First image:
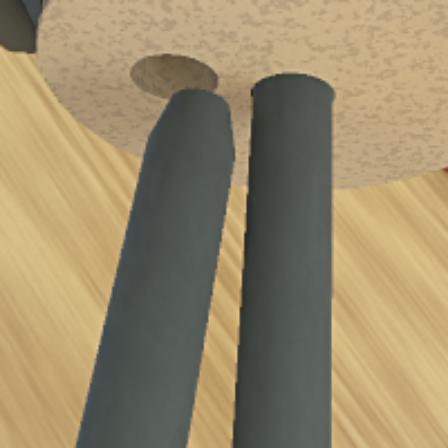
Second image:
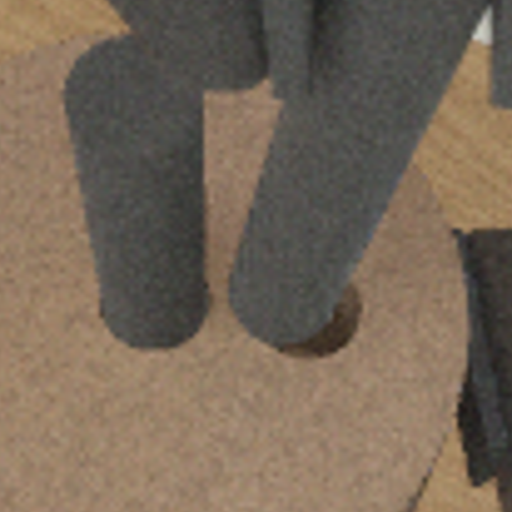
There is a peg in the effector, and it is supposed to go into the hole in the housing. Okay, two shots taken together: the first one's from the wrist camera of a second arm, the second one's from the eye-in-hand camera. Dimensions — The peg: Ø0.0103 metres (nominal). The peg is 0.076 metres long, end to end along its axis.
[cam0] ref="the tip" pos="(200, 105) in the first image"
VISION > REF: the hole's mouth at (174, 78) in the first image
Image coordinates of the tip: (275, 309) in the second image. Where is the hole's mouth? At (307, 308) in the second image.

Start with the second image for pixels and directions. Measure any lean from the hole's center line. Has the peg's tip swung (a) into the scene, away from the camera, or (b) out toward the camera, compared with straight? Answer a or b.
a
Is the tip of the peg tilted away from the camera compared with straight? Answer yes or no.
yes
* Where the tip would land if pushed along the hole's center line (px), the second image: (274, 324)
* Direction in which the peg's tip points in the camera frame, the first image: [0.07, -0.85, 0.52]
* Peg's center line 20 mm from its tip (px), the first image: (169, 259)
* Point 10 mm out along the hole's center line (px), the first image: (166, 150)
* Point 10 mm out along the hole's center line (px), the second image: (312, 273)
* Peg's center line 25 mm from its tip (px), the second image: (309, 225)
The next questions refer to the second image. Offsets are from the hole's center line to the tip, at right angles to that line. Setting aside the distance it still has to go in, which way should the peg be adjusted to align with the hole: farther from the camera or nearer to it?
Farther
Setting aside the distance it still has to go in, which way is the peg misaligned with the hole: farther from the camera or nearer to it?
Nearer
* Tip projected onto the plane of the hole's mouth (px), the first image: (203, 74)
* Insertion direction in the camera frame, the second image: [-0.16, 0.33, 0.93]
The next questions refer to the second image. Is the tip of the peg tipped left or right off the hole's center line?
Left
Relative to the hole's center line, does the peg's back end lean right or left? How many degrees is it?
5 degrees right
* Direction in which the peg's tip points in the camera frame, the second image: [-0.25, 0.29, 0.92]
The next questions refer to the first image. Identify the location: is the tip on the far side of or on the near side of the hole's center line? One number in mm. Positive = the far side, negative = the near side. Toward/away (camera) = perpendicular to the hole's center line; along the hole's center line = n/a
-1.7
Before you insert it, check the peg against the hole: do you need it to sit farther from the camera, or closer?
Farther
